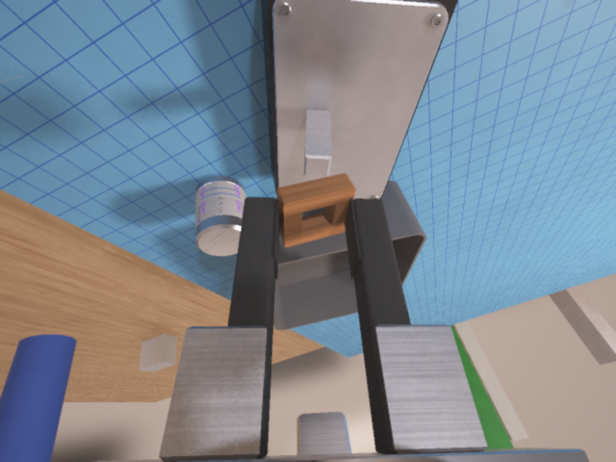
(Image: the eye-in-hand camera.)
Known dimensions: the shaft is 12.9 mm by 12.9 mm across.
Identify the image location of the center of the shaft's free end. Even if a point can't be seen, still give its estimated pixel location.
(317, 167)
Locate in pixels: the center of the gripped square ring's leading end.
(311, 204)
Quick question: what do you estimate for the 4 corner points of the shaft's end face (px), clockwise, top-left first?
(306, 158), (329, 159), (327, 175), (305, 174)
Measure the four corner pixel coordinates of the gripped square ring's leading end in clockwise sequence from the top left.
(276, 187), (347, 171), (337, 217), (279, 232)
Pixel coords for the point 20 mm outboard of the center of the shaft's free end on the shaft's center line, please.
(317, 197)
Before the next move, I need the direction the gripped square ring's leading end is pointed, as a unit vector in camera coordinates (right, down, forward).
[-0.34, -0.77, 0.55]
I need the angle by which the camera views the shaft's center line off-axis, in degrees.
42°
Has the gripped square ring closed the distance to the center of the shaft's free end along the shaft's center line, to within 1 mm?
No
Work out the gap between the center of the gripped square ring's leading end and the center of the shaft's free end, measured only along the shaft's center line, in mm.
25.5 mm
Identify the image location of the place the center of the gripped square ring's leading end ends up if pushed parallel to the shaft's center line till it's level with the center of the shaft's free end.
(311, 164)
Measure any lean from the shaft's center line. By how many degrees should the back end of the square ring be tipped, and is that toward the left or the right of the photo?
21°, toward the left.
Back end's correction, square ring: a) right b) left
b
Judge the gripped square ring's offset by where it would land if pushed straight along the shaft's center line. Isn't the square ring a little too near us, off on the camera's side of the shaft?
Yes
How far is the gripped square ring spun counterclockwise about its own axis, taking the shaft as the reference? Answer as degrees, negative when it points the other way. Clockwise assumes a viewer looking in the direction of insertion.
0
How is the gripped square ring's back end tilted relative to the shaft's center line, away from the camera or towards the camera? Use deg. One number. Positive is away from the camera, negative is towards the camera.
1
